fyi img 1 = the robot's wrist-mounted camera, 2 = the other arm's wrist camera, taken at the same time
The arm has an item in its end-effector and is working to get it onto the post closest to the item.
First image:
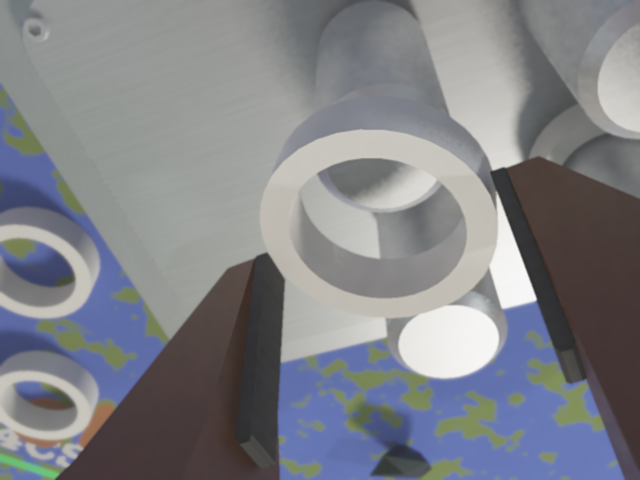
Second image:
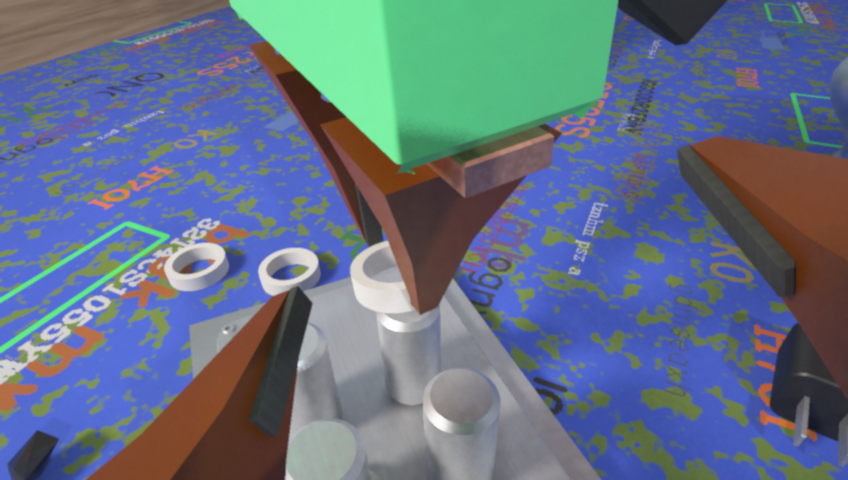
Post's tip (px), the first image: (384, 158)
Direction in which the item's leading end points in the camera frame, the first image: [0.16, -0.63, 0.76]
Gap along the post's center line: 7.9 mm
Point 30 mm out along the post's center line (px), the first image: (401, 293)
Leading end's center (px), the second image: (402, 284)
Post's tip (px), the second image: (407, 303)
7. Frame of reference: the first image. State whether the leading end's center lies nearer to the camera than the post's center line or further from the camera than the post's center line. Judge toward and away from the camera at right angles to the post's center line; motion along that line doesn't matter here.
Further
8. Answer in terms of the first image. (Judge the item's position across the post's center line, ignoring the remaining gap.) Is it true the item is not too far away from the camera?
No
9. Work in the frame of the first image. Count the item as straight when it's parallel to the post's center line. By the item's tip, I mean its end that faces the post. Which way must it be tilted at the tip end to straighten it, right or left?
left
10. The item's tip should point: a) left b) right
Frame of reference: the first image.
a
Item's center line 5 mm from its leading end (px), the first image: (378, 217)
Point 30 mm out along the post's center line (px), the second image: (402, 228)
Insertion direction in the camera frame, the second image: [0.02, 0.79, 0.61]
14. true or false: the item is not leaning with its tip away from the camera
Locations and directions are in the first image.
true
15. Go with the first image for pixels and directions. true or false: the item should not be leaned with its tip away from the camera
false
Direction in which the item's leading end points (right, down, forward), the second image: [0.10, 0.87, 0.49]
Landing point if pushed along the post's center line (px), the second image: (403, 302)
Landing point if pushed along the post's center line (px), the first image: (379, 166)
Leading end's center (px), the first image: (382, 195)
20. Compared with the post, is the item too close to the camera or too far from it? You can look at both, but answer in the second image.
Too far
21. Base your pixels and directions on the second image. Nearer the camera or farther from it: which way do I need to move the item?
Nearer the camera.
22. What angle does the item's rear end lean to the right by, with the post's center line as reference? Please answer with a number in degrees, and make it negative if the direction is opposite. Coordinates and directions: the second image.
-4
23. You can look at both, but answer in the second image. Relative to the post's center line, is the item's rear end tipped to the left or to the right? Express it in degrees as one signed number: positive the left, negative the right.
4
